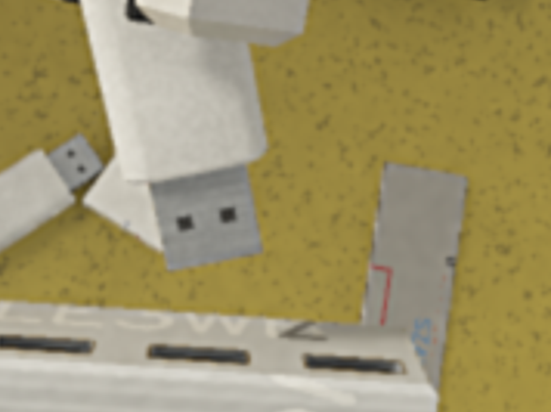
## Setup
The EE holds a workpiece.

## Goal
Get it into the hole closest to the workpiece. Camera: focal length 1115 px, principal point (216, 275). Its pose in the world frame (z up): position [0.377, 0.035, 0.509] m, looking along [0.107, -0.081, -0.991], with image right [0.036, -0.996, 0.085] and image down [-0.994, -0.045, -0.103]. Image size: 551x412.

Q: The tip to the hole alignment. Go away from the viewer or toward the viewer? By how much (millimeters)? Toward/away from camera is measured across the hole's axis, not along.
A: 1 mm away
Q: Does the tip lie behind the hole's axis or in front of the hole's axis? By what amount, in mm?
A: 1 mm in front
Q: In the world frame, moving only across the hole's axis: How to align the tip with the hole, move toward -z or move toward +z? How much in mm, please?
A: 1 mm -z
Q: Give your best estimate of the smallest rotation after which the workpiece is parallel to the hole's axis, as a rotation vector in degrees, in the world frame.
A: [6, 3, -14]
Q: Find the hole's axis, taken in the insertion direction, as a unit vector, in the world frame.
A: [-0.93, 0.00, -0.37]
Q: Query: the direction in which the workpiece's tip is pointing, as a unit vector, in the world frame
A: [-0.87, -0.26, -0.41]
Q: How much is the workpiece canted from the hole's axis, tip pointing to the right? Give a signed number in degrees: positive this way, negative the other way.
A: 15
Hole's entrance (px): (198, 354)
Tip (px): (215, 257)
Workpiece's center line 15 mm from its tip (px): (190, 141)
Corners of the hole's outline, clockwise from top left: (151, 345), (246, 351), (247, 364), (149, 358)
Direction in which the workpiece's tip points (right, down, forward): [0.20, 0.92, 0.33]
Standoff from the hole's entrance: 13 mm
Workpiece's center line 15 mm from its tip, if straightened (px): (223, 137)
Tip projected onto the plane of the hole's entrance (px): (208, 358)
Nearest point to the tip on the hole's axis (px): (205, 253)
